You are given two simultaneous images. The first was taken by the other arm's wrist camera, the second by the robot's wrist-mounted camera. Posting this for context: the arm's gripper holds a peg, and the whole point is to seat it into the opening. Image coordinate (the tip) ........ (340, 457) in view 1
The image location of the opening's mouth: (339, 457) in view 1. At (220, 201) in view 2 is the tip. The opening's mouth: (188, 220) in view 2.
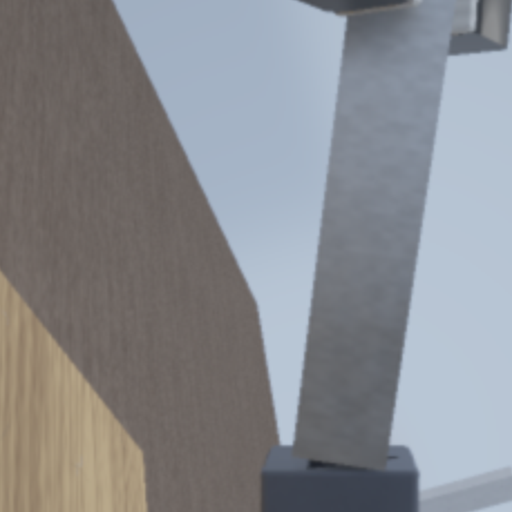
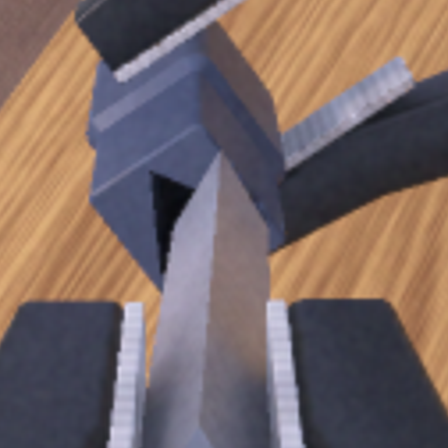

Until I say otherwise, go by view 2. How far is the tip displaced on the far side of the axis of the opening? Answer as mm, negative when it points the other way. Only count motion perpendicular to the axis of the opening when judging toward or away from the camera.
-2
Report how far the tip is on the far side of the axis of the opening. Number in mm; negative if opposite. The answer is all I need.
-2
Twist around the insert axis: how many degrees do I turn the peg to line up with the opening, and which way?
35°, counterclockwise
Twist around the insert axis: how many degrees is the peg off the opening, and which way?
35°, clockwise
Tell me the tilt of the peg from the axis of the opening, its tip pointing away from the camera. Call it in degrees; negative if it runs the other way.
+7
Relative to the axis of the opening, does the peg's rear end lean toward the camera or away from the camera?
toward
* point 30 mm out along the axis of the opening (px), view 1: (340, 187)
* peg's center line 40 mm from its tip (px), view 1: (393, 74)
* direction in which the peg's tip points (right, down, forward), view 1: [-0.13, 0.97, 0.22]
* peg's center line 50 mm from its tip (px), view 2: (208, 383)
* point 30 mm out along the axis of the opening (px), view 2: (190, 356)
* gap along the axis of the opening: 1 mm
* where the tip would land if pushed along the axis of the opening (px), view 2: (220, 197)
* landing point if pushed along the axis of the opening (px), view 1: (340, 465)
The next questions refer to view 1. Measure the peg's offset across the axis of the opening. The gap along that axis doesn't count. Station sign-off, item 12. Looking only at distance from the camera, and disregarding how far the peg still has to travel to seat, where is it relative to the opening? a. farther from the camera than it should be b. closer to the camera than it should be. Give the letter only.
b
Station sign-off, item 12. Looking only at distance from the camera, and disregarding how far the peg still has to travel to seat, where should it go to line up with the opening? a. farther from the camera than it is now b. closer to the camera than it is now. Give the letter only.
a
